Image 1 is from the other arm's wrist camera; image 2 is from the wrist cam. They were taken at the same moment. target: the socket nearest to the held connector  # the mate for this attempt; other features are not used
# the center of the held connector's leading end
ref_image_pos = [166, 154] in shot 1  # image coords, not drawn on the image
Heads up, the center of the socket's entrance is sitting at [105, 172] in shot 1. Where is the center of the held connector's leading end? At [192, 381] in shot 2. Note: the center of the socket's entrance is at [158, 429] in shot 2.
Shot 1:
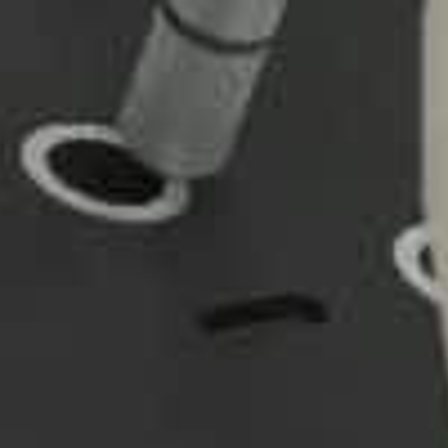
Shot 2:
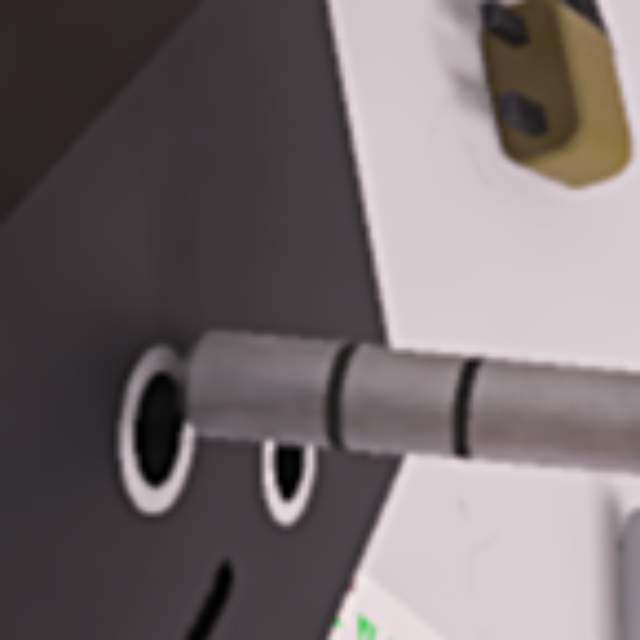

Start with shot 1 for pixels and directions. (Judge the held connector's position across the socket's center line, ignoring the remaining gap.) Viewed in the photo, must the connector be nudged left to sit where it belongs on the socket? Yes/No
Yes
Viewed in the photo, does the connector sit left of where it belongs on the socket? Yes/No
No
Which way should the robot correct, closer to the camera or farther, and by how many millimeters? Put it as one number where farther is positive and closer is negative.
-3.4 mm
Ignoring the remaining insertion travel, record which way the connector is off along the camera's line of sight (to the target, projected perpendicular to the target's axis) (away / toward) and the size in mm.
Away, 3.4 mm
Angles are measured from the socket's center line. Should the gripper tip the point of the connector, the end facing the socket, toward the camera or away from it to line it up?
Toward the camera
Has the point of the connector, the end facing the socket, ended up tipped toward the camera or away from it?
Away from it
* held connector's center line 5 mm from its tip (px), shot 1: [193, 81]
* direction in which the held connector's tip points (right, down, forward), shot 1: [-0.29, 0.65, 0.70]
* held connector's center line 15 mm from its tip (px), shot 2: [440, 404]
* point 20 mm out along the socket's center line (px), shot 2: [500, 434]
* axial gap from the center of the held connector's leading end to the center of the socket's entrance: 0.3 mm
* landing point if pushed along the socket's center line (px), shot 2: [186, 381]
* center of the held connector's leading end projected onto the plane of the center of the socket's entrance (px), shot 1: [165, 160]
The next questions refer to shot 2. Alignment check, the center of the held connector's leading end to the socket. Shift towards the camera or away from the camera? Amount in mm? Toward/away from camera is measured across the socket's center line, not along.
3.5 mm towards
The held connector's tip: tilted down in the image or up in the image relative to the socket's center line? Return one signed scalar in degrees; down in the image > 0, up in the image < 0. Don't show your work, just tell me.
-5
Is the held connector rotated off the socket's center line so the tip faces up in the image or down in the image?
up
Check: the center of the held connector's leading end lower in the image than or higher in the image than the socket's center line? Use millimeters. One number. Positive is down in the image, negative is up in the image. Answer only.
-2.9
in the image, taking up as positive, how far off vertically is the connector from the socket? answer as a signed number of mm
+2.9 mm
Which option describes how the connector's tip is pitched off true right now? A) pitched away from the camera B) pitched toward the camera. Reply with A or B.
B
